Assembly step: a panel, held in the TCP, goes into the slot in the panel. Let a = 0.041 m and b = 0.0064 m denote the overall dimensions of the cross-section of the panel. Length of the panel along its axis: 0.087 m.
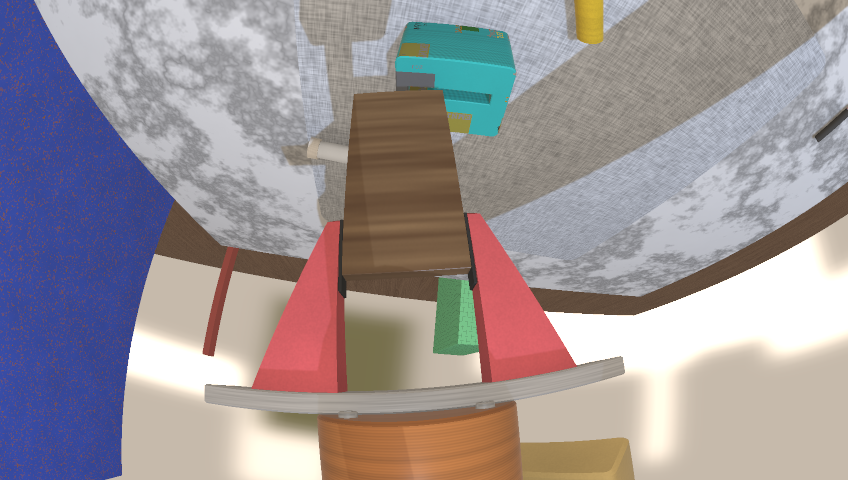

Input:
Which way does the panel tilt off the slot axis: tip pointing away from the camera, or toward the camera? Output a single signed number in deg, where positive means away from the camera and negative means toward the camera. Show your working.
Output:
If it were straight, the panel would be seen about 41° from end-on
It's seen about 39° from end-on
Its tail end leans 41 - 39 = 2° toward the camera, so its tip points away from the camera
=> 2

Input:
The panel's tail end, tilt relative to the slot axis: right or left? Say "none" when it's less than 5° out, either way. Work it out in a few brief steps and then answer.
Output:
Tip at (398, 96)
50 mm back along its center line: (401, 181)
If it were straight, that would be at (380, 182)
The difference has a component of 21.3 px right
At about 2.67 px/mm, that's 21.3 / 2.67 = 8.0 mm
Its tail end leans asin(8.0 / 50) = 9° that way, so its tip points left
=> right

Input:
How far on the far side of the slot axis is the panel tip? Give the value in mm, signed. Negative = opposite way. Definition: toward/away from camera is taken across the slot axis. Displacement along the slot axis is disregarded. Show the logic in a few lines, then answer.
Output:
Tip at (398, 96), slot at (449, 95)
Gap along the axis ≈ 9.9 mm
Pushed straight in, it lands at (401, 83)
Its miss has a component of 5.3 px toward the camera
Scale that way ≈ 1.53 px/mm
Offset = 5.3 / 1.53 = 3.5 mm
=> -3.5
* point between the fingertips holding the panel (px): (403, 221)
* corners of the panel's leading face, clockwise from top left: (353, 93), (442, 89), (441, 99), (355, 103)
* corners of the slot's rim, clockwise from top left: (408, 86), (491, 95), (489, 104), (408, 96)
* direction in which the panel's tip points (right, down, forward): [-0.07, -0.90, 0.42]
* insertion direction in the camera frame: [0.09, -0.91, 0.41]
